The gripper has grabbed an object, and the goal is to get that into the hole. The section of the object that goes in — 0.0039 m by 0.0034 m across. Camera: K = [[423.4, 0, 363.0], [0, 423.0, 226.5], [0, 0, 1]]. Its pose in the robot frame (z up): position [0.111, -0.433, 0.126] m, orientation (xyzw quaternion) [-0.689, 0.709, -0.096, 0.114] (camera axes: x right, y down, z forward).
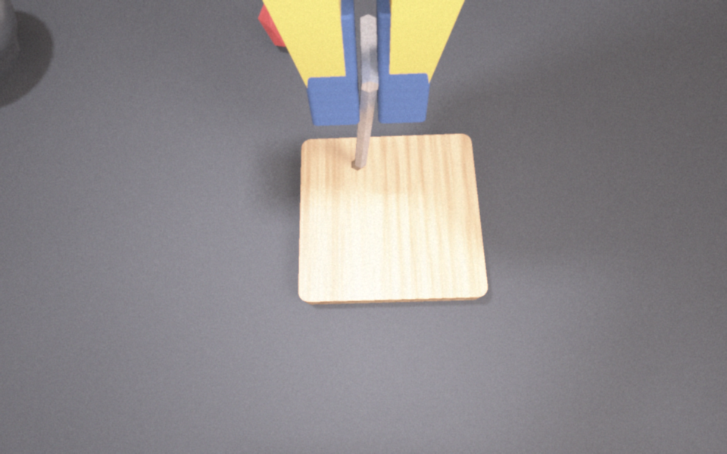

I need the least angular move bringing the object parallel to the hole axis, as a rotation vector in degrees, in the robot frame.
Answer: [-5, 1, 0]
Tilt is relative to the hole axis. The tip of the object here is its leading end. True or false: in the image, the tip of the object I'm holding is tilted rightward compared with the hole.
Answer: False
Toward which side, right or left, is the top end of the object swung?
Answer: right
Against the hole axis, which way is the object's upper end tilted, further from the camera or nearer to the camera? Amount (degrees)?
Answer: Nearer, 1°
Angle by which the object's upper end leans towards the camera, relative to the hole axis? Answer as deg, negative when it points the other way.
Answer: 1
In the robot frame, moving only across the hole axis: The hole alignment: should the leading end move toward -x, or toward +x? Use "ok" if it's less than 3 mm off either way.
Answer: ok
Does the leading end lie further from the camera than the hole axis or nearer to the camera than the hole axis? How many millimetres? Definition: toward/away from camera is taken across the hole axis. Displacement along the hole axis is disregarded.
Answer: 0 mm
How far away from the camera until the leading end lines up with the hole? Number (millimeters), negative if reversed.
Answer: 0
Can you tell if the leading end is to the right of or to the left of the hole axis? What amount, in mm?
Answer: Right, 1 mm
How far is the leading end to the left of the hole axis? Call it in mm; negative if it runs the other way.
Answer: -1
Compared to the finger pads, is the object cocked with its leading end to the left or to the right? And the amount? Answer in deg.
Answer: Left, 5°
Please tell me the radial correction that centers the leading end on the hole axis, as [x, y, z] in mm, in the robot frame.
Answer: [0.4, 1.0, 0.0]
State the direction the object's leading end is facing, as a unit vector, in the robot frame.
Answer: [0.02, 0.08, -1.00]
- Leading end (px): [360, 162]
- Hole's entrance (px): [357, 164]
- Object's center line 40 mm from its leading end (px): [369, 83]
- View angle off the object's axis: 25°
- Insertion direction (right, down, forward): [0.03, 0.29, 0.96]
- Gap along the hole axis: 2 mm
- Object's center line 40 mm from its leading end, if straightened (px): [353, 80]
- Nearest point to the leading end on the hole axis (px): [357, 161]
